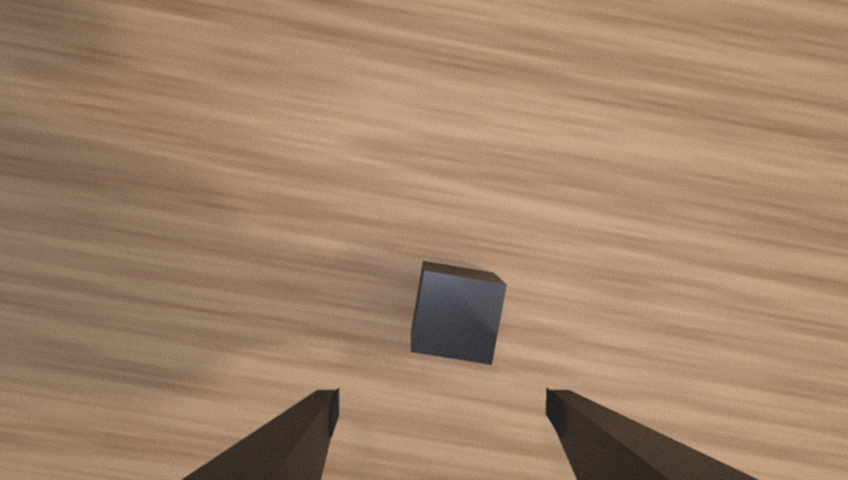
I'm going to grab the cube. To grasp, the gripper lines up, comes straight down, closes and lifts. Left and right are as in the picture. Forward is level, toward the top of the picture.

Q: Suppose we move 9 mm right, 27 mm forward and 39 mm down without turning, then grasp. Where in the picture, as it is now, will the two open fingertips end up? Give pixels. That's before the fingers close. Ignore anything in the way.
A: (376, 294) and (545, 294)

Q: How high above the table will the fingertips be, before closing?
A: 18 mm

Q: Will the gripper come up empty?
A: No.

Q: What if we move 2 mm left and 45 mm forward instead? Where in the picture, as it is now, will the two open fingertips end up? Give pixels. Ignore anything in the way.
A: (331, 258) and (542, 258)

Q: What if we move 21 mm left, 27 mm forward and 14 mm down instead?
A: (281, 308) and (474, 309)

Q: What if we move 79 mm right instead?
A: (590, 399) and (792, 398)

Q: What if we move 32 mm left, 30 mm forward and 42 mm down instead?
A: (269, 284) and (438, 285)

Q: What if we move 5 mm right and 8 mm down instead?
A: (357, 391) and (553, 391)

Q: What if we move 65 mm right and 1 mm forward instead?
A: (546, 397) and (748, 396)

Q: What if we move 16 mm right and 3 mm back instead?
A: (389, 410) and (594, 409)
